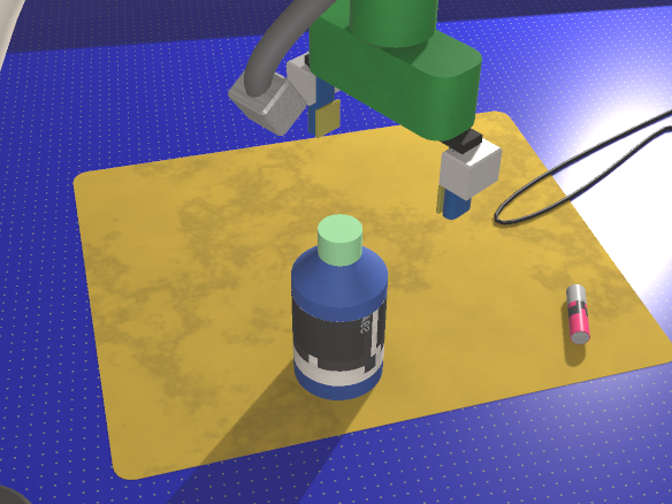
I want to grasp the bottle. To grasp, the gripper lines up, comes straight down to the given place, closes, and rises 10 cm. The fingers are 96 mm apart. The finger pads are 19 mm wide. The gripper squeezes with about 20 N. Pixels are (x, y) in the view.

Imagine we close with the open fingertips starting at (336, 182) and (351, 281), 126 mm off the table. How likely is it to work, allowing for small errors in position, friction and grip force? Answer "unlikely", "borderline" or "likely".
borderline
